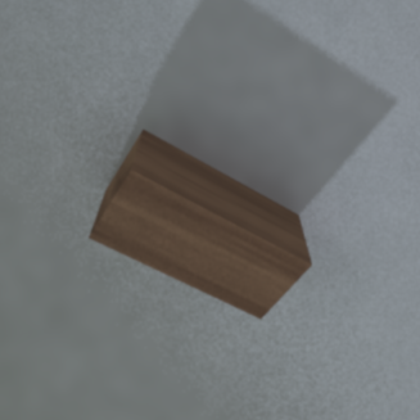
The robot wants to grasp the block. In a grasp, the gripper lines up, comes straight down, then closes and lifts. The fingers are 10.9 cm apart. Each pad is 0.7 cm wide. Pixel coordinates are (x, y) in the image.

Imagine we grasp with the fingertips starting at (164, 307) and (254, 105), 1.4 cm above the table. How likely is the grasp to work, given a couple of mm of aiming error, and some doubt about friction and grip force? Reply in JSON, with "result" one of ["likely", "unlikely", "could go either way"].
{"result": "likely"}
